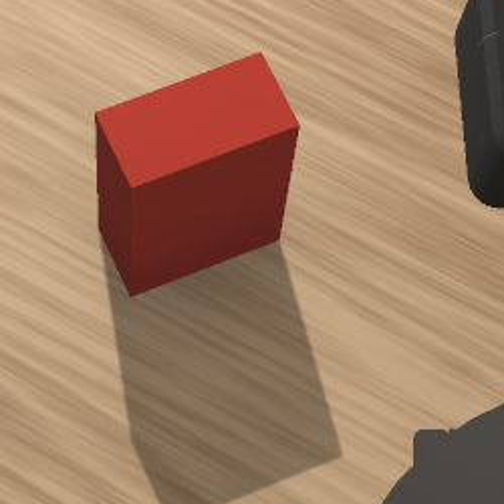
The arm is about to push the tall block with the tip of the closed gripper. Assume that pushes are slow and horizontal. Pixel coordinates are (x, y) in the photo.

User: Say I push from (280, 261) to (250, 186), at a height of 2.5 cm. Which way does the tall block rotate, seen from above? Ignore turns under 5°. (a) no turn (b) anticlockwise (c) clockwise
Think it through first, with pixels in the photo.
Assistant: In the photo, it goes mostly up.
The center of mass is at (192, 180). Projected to the push's height, it's at (191, 202).
The push's line passes right of the center of mass.
Pushing up, right of the center of mass, turns it counterclockwise.
Answer: b
